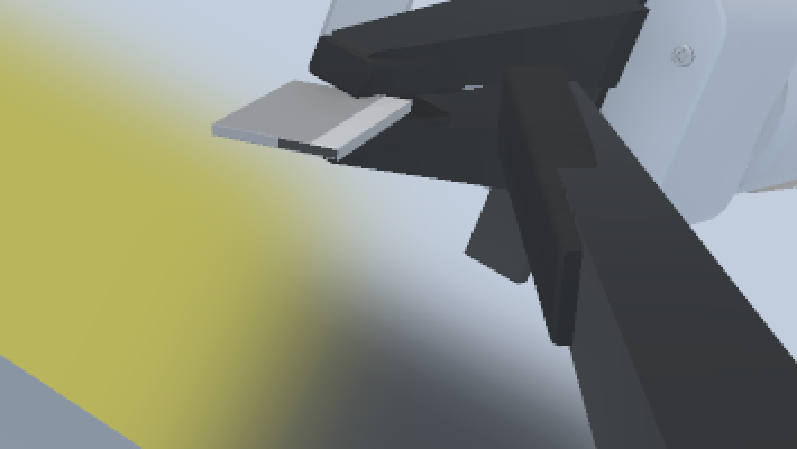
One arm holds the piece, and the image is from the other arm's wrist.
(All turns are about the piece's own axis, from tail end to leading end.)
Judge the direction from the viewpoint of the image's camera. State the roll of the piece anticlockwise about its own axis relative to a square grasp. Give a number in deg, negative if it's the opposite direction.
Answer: 15

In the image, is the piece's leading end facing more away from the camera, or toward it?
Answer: Toward

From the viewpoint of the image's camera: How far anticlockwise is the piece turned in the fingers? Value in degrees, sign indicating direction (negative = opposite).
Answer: 15

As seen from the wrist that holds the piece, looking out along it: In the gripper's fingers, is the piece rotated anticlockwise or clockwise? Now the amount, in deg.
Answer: Clockwise, 15°
